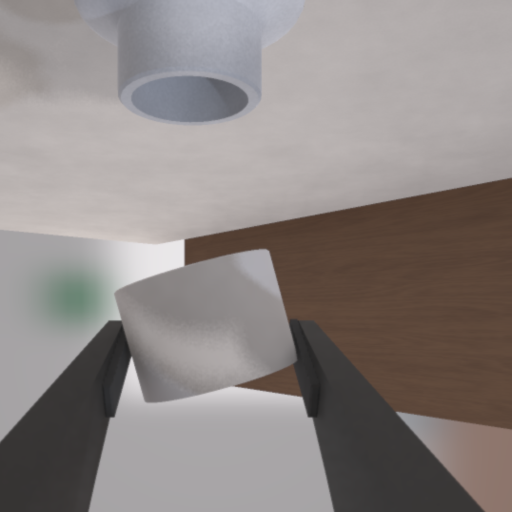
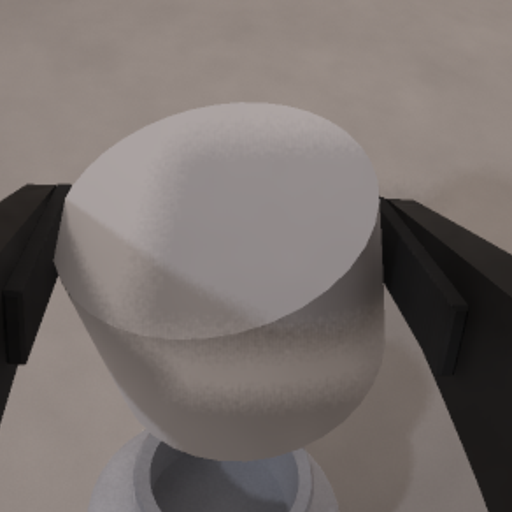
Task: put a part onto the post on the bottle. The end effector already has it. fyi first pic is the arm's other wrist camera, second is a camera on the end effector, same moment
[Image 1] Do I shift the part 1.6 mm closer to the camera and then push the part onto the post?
No. Swing the part's back end 15 deg left, pivoting on its leading end. Then make that move, and guide it straight on.
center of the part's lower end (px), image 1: x=191, y=272
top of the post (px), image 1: x=190, y=101
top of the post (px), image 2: x=224, y=475
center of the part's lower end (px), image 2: x=248, y=339
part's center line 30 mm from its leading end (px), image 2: x=212, y=209
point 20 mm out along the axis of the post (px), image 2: x=234, y=429
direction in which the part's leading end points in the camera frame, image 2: [0.24, 0.71, 0.66]
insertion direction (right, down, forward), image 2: [-0.02, 0.72, 0.69]
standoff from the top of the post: 46.6 mm
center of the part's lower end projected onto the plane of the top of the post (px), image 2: x=223, y=468
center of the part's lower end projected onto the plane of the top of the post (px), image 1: x=191, y=103

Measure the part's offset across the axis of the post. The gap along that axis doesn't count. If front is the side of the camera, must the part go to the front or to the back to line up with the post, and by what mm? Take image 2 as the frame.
To the front, 1.6 mm.

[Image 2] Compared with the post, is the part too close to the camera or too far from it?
Too far
